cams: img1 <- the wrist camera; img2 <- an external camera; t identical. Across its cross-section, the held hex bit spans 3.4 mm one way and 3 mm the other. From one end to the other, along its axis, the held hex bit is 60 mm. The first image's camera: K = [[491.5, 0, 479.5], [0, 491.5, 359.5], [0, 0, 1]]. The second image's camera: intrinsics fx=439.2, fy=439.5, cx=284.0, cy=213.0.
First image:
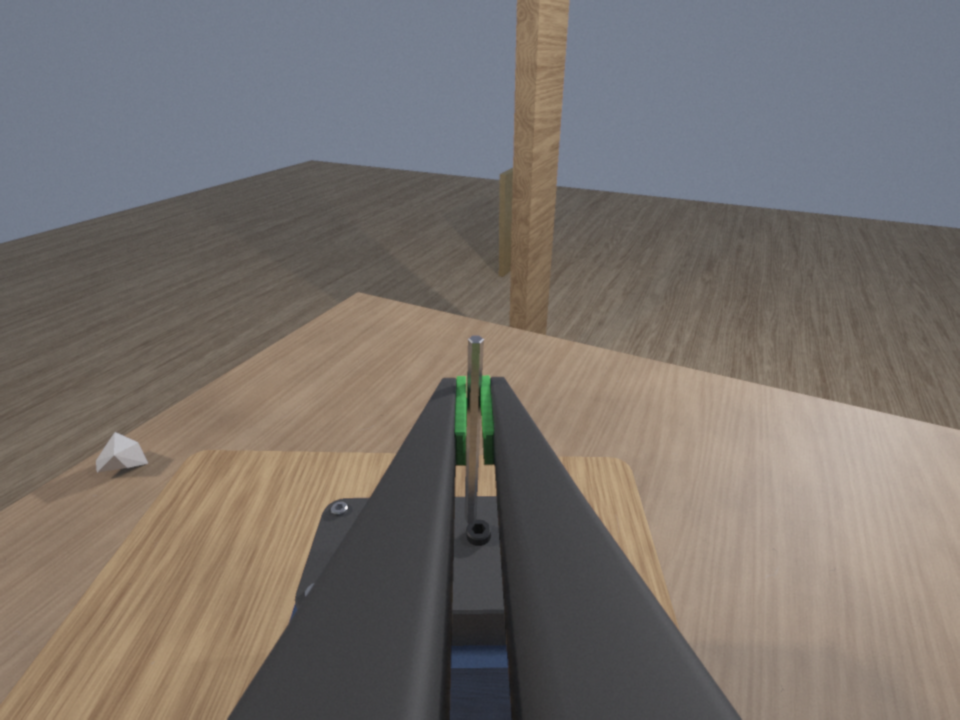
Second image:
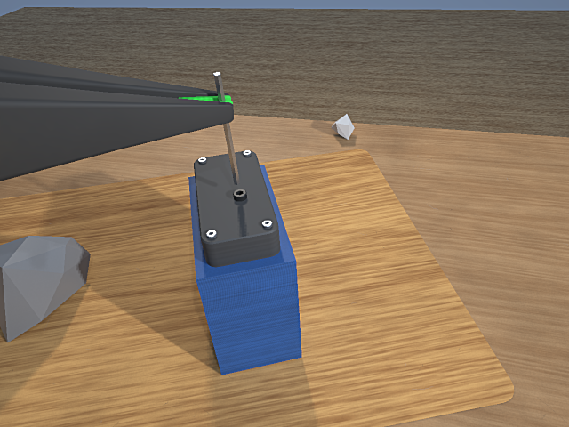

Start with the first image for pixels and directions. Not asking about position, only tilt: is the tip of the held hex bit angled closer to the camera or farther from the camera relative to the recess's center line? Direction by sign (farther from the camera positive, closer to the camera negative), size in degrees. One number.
1
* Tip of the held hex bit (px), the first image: (470, 519)
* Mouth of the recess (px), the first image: (478, 528)
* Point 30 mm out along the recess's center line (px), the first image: (476, 451)
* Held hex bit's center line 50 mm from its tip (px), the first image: (474, 375)
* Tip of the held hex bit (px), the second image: (237, 183)
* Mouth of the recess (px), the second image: (239, 192)
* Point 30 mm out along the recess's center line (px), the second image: (232, 142)
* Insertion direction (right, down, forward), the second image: [0.06, 0.78, 0.62]
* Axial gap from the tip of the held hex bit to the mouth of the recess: 4.8 mm
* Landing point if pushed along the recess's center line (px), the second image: (238, 190)
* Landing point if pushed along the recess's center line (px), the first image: (470, 530)
